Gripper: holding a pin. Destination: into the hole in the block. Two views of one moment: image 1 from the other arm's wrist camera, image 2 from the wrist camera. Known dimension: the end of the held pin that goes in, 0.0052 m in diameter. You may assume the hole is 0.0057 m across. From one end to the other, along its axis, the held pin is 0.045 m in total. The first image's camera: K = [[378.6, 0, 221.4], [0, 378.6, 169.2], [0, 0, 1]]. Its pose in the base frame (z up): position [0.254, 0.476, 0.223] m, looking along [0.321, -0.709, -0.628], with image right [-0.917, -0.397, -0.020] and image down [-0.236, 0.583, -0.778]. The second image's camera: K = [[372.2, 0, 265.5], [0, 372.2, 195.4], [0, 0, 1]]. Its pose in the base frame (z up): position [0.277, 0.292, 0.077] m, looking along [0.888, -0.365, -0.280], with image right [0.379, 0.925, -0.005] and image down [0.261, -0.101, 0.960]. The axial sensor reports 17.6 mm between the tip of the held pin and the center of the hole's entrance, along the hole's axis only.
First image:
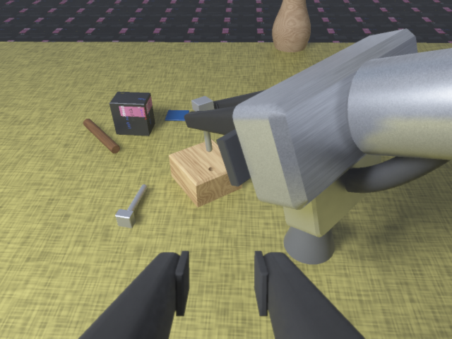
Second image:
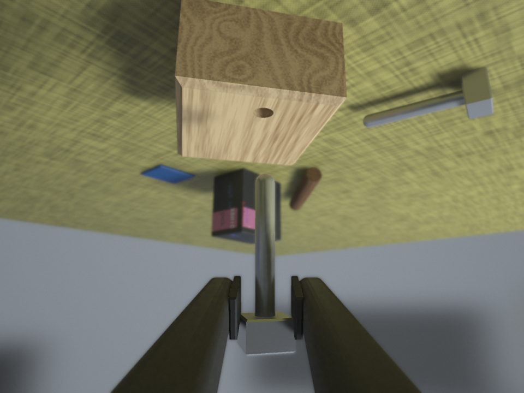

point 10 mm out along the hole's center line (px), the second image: (263, 146)
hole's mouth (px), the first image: (211, 168)
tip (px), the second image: (265, 173)
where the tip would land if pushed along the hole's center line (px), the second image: (265, 114)
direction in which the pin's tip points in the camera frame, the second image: [0.00, -0.99, 0.16]
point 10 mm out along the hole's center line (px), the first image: (211, 159)
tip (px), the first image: (209, 151)
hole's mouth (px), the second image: (263, 112)
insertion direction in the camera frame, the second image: [0.01, -0.96, 0.28]
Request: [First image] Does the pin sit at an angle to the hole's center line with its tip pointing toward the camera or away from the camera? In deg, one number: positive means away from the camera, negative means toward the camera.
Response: -5
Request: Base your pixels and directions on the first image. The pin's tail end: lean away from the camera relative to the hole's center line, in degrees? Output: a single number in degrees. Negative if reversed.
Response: +5
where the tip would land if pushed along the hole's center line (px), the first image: (210, 168)
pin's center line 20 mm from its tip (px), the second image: (264, 249)
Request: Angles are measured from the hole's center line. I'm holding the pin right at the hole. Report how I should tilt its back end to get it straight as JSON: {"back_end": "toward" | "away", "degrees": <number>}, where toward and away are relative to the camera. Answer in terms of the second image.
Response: {"back_end": "toward", "degrees": 7}
